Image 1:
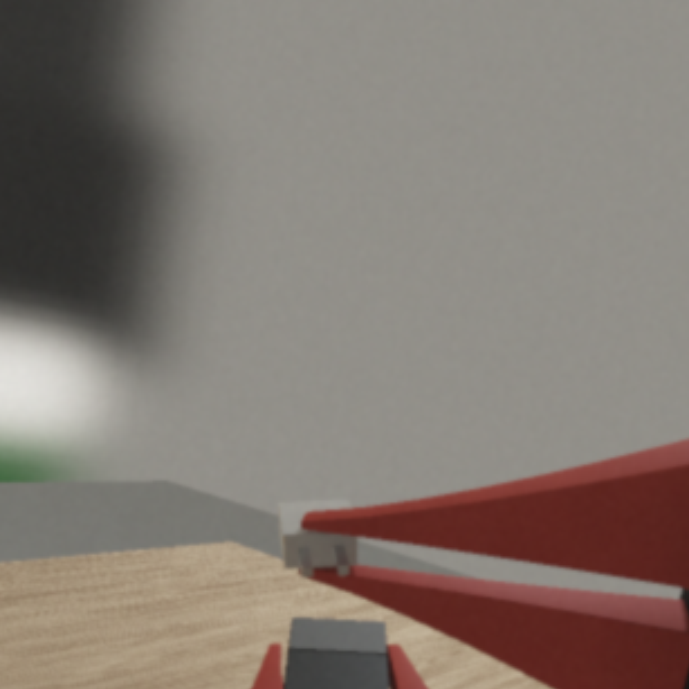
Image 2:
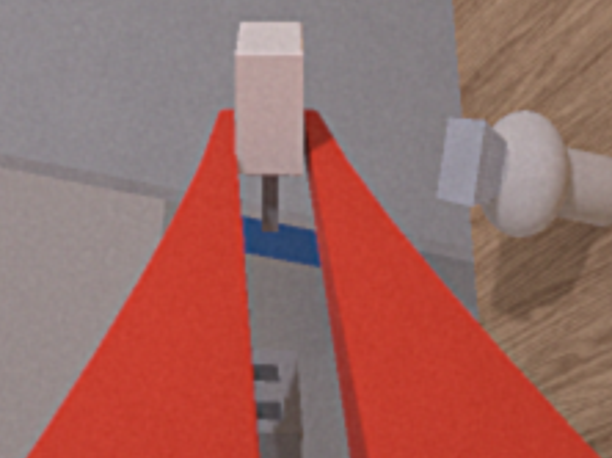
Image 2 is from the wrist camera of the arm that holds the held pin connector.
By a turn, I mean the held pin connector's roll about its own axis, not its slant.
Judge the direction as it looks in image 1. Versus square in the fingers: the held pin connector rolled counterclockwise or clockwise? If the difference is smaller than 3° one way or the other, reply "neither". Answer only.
Counterclockwise

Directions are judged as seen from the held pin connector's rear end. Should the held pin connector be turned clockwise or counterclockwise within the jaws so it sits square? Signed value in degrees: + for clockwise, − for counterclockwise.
-4.8
